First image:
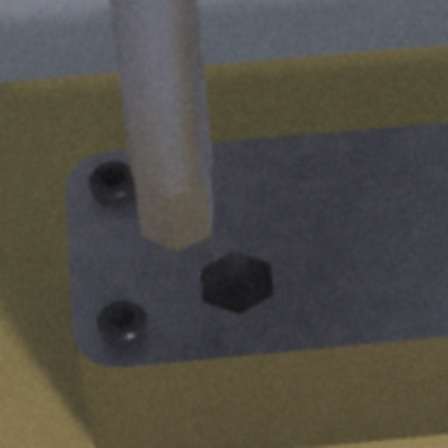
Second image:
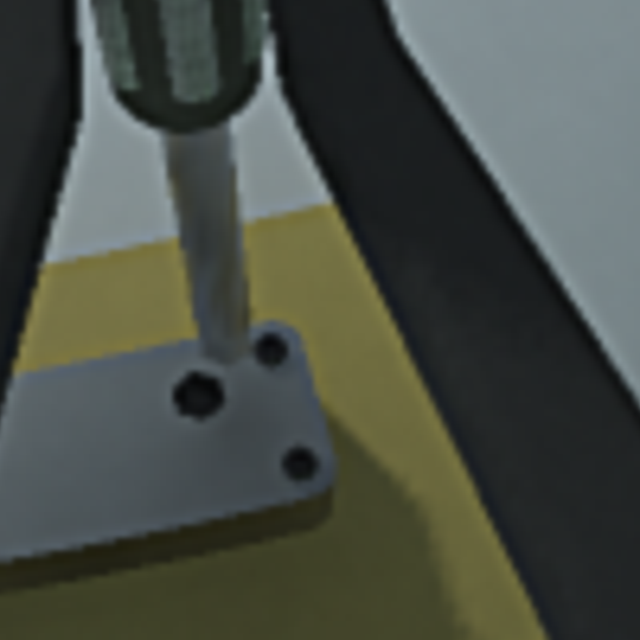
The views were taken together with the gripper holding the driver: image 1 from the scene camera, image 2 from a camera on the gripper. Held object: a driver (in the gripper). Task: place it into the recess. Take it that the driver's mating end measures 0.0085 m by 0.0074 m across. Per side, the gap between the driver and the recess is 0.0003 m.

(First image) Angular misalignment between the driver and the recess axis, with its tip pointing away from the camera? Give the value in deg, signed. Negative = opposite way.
1

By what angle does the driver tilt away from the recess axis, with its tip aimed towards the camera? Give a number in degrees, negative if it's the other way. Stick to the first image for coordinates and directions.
-1

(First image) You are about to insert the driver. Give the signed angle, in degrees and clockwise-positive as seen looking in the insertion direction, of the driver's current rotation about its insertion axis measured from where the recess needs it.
+7°

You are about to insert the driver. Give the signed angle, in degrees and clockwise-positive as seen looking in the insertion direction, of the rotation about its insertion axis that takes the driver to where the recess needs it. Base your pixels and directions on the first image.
-7°

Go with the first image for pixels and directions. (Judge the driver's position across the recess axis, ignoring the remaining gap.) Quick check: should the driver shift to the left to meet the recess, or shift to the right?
It should shift to the right.

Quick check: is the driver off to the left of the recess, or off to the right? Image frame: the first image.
It's off to the left.

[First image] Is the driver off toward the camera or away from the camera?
toward the camera

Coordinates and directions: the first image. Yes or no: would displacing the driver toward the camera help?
No
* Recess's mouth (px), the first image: [236, 282]
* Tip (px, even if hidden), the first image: [177, 223]
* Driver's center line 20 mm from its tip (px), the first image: [164, 99]
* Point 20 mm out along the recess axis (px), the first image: [224, 164]
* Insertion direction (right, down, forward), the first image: [-0.04, 0.60, 0.80]
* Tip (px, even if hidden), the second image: [226, 344]
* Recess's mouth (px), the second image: [198, 395]
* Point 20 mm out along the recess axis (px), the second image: [190, 344]
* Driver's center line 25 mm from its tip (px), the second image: [215, 267]
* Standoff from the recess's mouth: 13 mm
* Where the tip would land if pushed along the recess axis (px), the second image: [230, 377]
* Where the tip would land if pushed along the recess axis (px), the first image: [187, 300]

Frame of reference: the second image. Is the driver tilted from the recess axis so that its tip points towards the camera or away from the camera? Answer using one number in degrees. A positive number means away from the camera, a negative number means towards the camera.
-1
